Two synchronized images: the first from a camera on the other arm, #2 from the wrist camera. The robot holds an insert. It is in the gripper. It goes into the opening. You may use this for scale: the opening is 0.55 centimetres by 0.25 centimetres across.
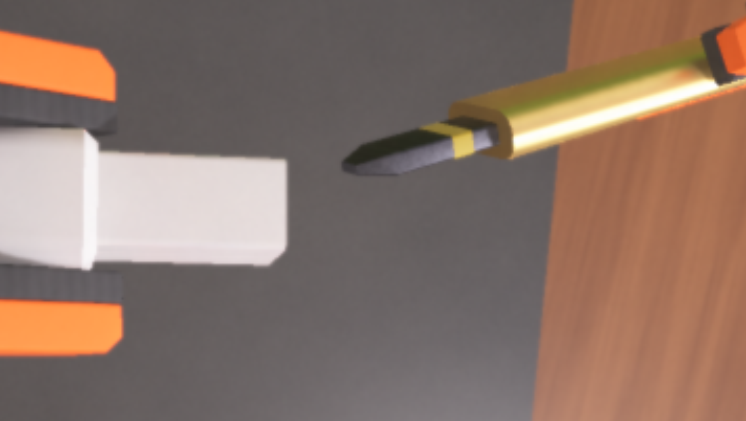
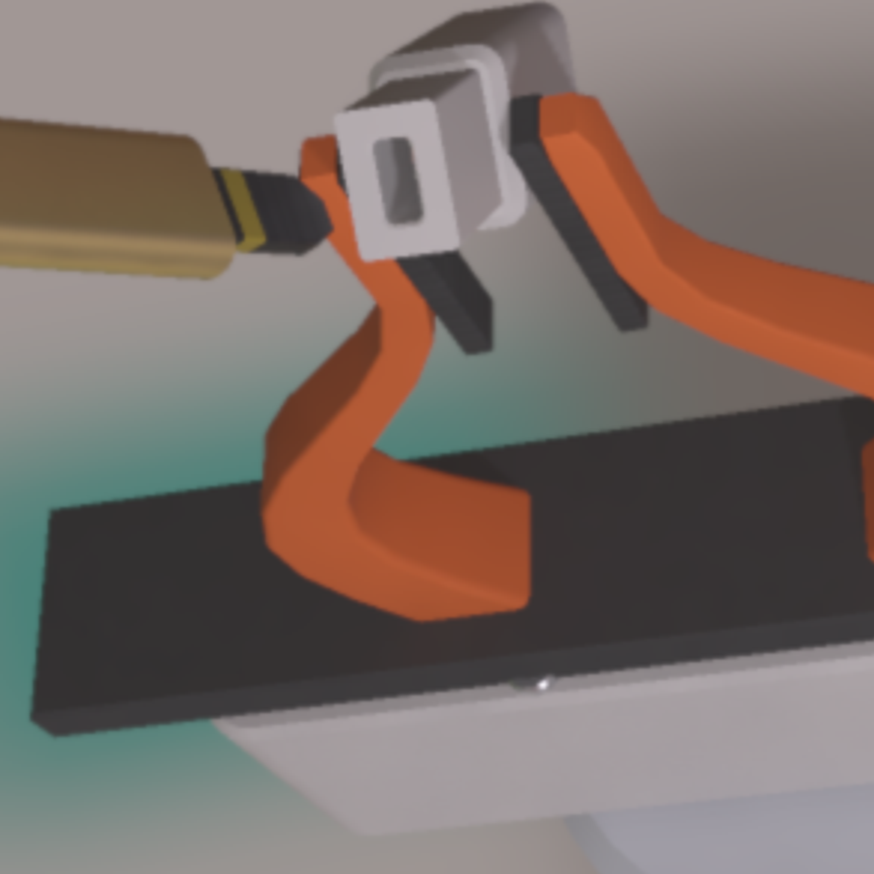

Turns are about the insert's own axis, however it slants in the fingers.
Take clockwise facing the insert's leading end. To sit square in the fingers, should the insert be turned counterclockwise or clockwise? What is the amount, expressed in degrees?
21 deg counterclockwise
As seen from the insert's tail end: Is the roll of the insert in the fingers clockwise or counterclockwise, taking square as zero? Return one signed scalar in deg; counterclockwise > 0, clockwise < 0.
+21
